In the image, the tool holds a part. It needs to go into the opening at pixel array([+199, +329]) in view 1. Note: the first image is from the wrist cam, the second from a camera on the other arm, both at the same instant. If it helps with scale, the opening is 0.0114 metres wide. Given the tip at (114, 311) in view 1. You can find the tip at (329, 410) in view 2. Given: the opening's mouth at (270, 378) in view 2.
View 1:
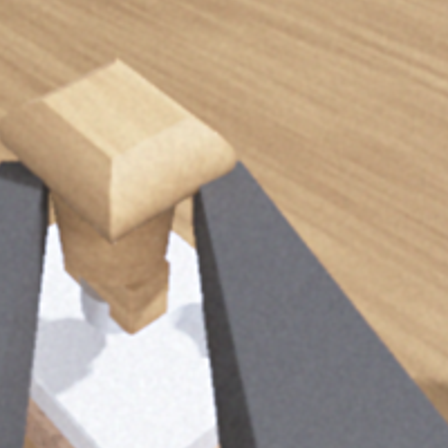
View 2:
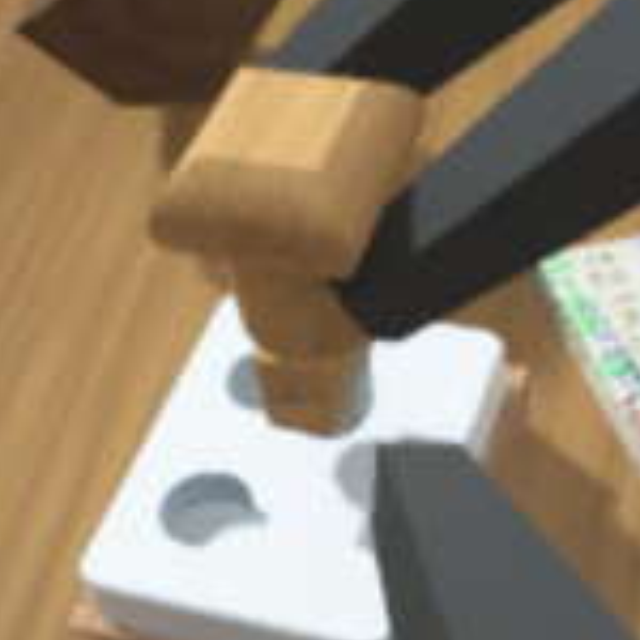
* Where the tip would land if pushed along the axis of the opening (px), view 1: (114, 333)
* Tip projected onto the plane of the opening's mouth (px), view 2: (335, 443)
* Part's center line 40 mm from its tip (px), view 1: (114, 117)
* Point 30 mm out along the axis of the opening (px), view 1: (212, 198)
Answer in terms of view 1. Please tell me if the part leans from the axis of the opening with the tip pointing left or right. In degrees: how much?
Left, 0.3°
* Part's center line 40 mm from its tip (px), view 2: (284, 129)
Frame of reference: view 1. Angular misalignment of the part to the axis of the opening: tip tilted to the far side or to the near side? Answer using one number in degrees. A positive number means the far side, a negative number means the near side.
0.8
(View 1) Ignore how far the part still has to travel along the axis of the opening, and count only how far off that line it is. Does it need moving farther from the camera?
Yes.
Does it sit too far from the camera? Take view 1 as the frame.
No.
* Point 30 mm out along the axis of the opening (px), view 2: (231, 189)
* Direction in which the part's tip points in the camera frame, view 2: [0.18, 0.63, 0.75]
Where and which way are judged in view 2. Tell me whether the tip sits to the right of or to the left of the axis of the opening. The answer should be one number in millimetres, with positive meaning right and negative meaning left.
6
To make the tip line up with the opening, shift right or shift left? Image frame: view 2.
Left
